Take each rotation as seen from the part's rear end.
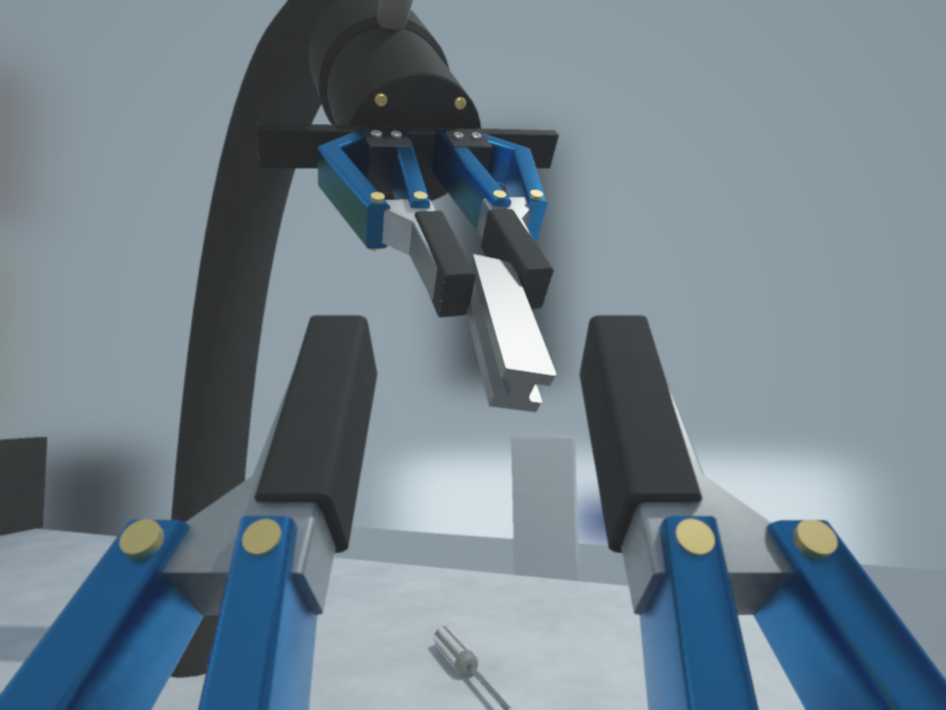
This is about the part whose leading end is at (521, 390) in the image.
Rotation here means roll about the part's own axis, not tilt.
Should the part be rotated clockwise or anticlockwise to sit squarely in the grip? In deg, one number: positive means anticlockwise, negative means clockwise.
-10
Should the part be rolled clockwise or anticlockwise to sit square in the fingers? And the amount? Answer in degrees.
clockwise, 10°
